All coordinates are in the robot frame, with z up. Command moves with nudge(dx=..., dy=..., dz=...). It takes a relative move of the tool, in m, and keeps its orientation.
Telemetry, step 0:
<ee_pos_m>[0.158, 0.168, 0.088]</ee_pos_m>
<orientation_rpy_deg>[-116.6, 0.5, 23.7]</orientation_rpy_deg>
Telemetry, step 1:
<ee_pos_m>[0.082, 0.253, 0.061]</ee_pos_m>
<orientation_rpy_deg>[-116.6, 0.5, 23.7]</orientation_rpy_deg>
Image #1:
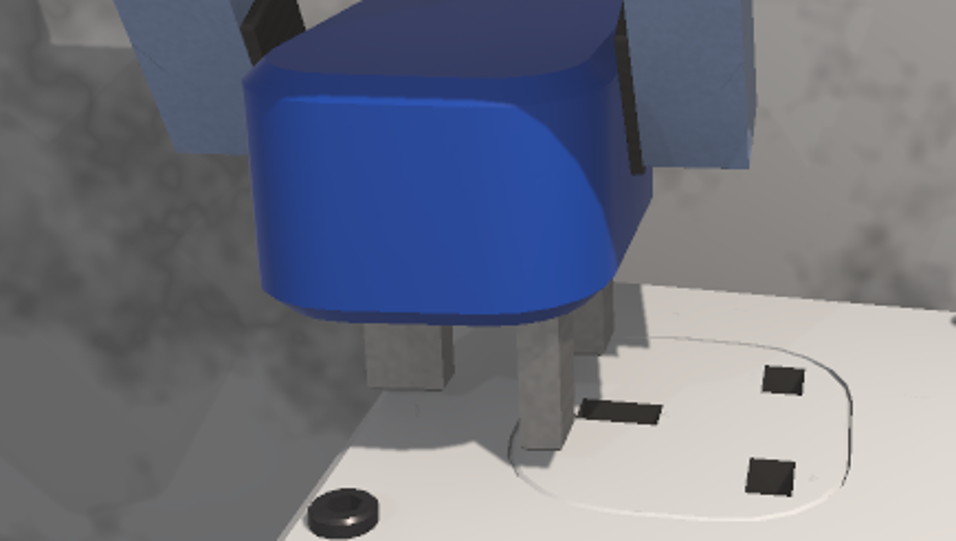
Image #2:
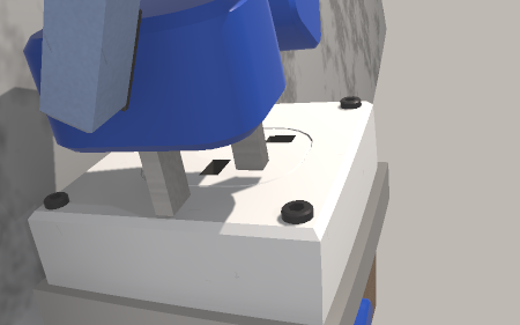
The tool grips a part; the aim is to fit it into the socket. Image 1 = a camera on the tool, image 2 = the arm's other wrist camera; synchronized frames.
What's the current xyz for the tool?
[0.082, 0.253, 0.061]
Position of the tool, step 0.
[0.158, 0.168, 0.088]
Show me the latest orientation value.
[-116.6, 0.5, 23.7]
